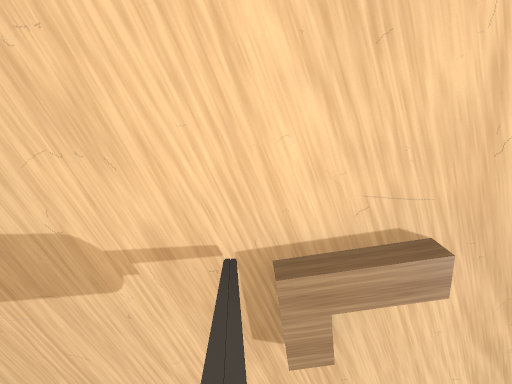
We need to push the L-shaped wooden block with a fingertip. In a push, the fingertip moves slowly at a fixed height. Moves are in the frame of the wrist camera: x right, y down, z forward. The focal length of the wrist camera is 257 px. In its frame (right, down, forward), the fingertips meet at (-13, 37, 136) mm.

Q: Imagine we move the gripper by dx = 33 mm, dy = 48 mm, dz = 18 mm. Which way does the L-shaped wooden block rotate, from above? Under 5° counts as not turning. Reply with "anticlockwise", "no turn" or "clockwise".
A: anticlockwise
